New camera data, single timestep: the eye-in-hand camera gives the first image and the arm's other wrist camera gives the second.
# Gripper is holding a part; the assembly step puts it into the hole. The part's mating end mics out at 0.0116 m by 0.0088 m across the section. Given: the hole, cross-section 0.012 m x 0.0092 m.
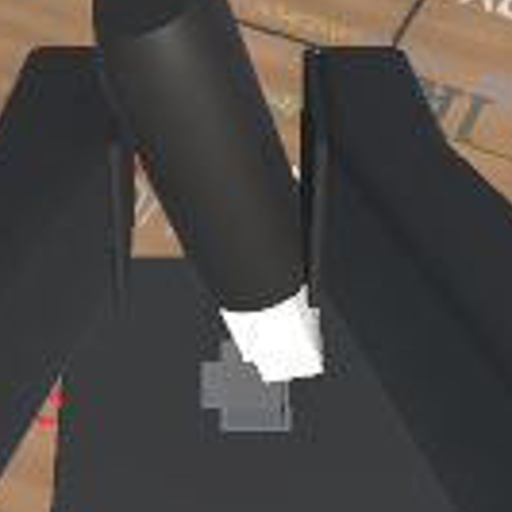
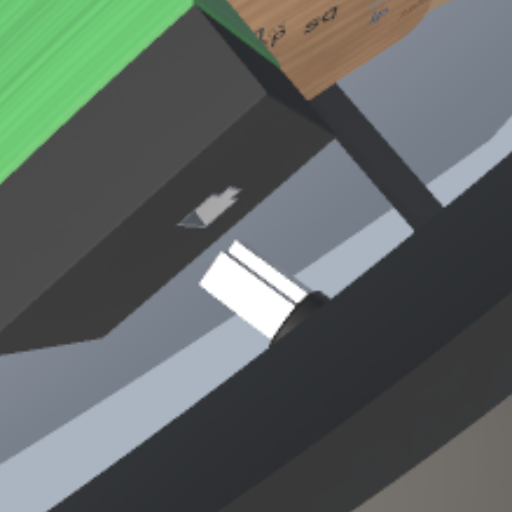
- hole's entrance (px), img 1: (254,384)
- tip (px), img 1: (292,337)
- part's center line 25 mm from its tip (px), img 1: (232,196)
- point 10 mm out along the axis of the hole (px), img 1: (254,334)
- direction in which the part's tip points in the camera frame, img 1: [0.28, 0.65, 0.70]
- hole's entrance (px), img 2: (208,211)
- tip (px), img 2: (221,266)
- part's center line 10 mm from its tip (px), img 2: (268,302)
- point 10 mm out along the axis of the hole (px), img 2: (245,258)
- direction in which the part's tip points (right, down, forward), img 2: [-0.81, -0.53, 0.25]
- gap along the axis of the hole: 8.3 mm
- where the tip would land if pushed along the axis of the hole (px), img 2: (191,228)
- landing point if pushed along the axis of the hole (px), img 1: (291,378)
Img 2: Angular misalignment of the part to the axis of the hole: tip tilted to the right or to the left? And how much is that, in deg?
15° left
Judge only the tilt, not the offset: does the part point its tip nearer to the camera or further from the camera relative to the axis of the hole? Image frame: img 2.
further
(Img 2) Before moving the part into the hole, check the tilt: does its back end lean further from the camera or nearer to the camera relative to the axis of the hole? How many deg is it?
4° nearer
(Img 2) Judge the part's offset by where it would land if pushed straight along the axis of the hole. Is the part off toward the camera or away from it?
away
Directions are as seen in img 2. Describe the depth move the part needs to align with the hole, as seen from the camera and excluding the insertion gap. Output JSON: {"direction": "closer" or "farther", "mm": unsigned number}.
{"direction": "closer", "mm": 1.9}
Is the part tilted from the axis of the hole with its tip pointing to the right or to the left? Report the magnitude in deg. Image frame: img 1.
15° right
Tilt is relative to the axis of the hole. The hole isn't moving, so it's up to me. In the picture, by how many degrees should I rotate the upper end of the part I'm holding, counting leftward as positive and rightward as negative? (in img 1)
-15°
